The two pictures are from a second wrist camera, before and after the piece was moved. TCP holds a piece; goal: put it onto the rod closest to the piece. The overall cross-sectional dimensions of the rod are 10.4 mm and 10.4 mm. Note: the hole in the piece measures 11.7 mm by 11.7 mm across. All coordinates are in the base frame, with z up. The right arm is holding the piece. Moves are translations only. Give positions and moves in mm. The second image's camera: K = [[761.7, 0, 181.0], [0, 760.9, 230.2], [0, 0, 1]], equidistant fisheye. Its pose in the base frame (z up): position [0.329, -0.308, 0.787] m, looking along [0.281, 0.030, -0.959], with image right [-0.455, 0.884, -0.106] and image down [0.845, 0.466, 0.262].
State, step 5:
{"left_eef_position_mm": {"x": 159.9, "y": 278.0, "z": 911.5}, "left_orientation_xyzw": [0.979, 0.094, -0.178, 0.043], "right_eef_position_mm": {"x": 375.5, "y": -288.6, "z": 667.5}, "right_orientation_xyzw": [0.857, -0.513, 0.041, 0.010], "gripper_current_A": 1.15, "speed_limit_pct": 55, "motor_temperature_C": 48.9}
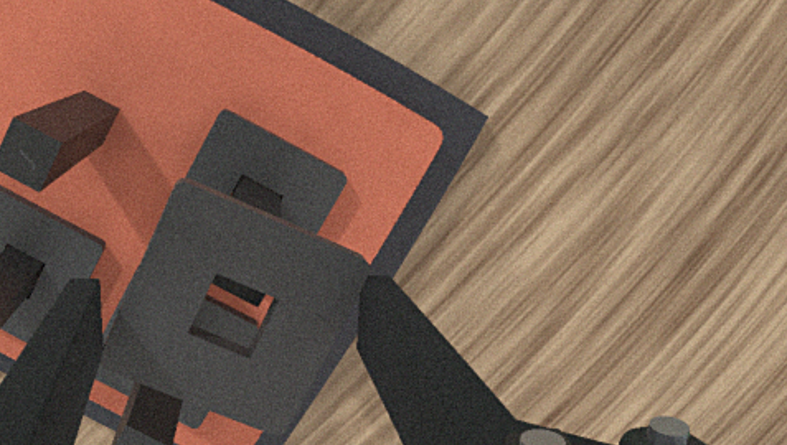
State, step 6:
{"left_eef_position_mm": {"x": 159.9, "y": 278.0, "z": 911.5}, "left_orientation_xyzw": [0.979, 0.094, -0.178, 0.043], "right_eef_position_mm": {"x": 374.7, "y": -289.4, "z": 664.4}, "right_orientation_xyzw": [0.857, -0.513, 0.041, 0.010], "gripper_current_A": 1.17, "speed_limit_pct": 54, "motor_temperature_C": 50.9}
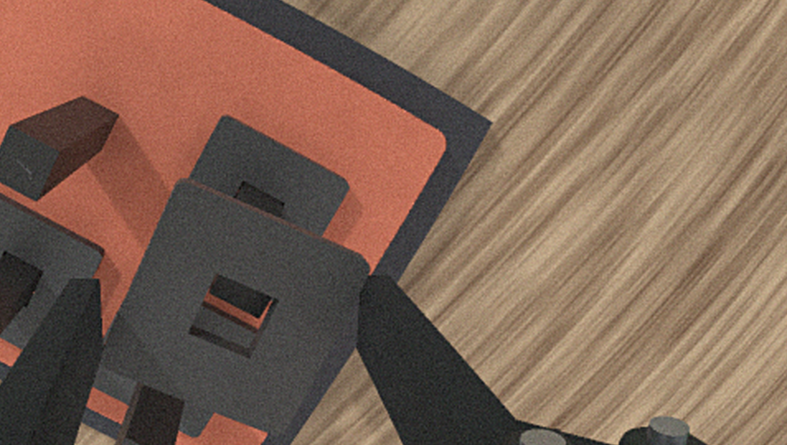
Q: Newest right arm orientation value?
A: [0.857, -0.513, 0.041, 0.010]

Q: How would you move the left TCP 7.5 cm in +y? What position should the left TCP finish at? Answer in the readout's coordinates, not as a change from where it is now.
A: {"x": 159.9, "y": 353.0, "z": 911.5}
